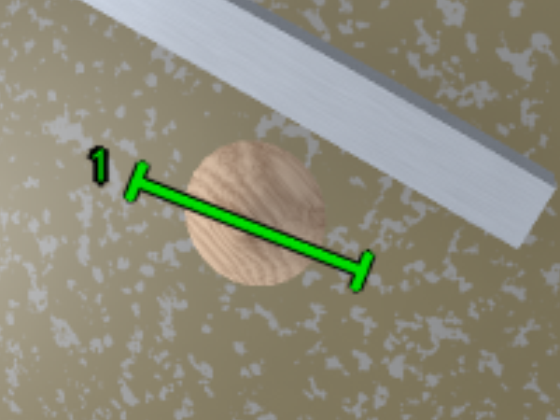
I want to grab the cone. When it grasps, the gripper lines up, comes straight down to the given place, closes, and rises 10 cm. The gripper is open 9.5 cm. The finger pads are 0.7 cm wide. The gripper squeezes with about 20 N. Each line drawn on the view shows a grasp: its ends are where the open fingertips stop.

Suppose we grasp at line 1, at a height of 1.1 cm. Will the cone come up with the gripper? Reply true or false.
false
